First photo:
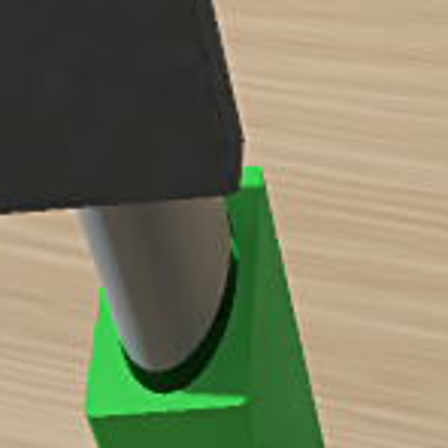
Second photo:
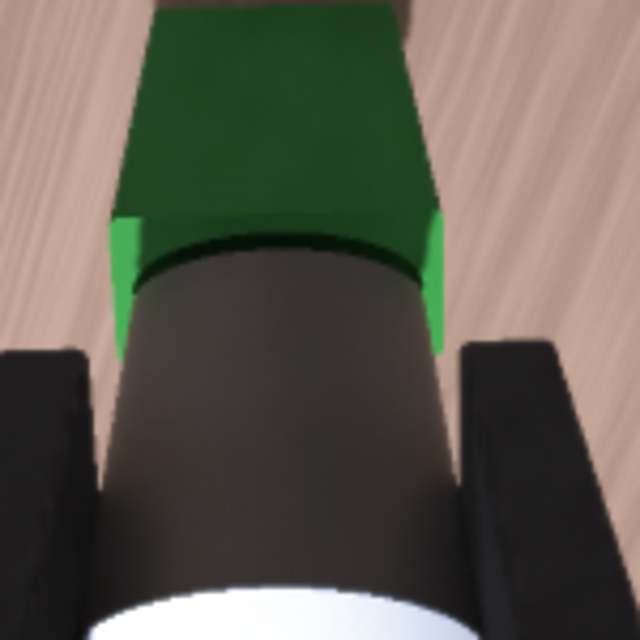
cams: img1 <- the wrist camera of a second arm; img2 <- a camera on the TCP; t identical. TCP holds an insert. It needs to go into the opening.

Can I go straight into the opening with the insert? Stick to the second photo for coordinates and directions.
Yes. It's lined up and straight, so guide it straight in.
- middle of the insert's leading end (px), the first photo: [171, 261]
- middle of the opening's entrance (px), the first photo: [177, 282]
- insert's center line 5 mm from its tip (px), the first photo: [161, 224]
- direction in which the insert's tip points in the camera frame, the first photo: [0.10, 0.71, 0.69]
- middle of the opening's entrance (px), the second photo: [277, 288]
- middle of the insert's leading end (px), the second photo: [277, 304]
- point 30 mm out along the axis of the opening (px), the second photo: [280, 486]
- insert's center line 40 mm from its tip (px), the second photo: [278, 606]
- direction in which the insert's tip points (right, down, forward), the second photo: [0.04, -0.29, 0.96]
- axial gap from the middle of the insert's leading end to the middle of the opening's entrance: 3.1 mm
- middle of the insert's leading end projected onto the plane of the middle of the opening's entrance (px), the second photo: [277, 288]
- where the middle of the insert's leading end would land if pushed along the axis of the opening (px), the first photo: [178, 282]
